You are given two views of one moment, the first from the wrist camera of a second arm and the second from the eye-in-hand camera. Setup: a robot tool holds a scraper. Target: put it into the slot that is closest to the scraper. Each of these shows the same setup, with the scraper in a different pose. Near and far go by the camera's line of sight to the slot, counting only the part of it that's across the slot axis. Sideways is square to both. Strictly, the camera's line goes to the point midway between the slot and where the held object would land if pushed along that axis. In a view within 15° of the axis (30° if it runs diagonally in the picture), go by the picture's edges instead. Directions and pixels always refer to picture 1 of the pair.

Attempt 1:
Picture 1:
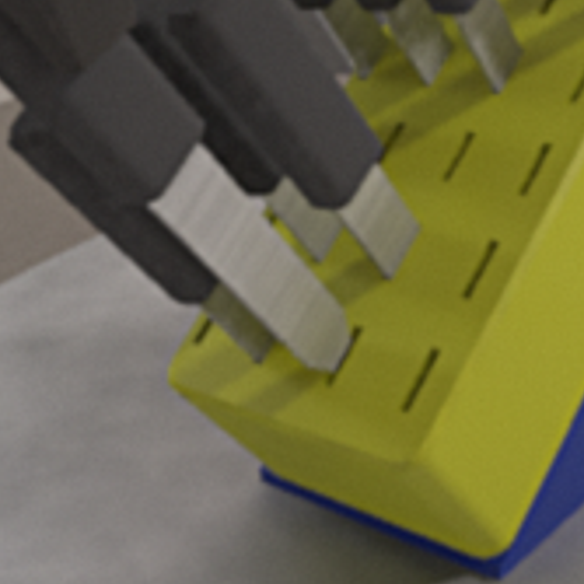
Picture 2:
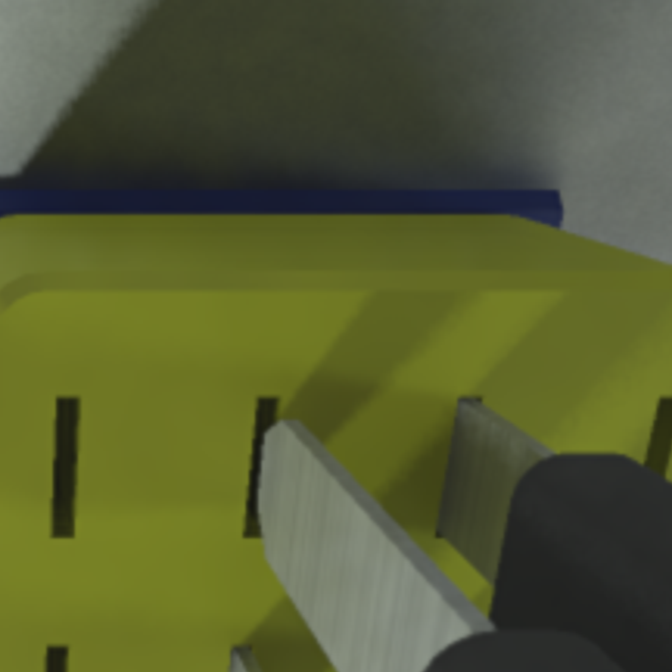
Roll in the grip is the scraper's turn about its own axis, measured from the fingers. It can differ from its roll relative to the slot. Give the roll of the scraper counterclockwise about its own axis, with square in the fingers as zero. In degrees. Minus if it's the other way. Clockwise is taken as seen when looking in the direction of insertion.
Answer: 0.0

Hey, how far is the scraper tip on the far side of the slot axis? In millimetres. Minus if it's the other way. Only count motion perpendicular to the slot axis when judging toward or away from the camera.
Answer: 0.3

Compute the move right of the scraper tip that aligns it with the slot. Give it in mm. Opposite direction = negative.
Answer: 0.1

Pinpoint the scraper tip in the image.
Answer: (341, 355)

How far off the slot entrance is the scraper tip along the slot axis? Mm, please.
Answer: 0.2 mm

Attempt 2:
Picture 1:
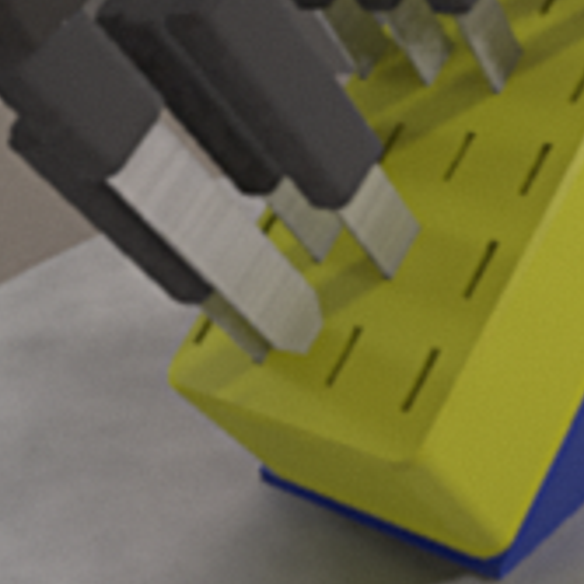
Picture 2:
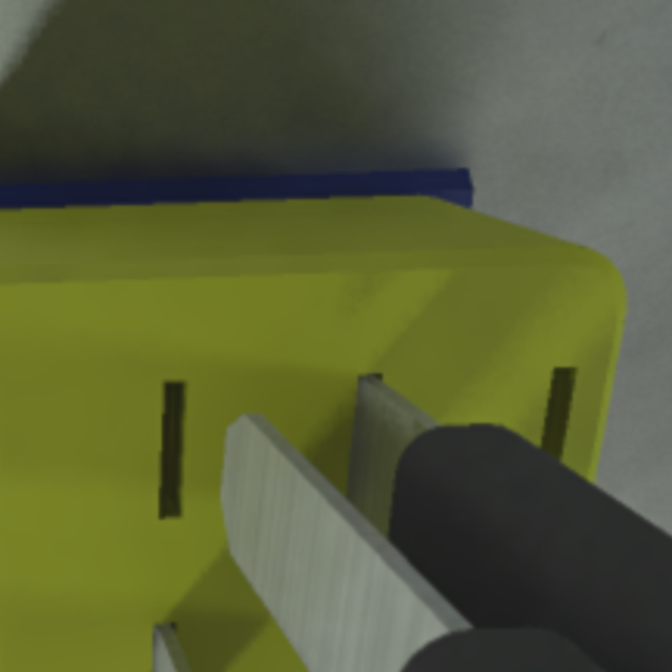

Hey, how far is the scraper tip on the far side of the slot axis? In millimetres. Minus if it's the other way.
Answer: 4.5

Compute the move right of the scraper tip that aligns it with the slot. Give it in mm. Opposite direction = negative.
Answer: 2.1

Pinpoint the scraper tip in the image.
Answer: (312, 338)

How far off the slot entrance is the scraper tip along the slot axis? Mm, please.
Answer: 5.9 mm
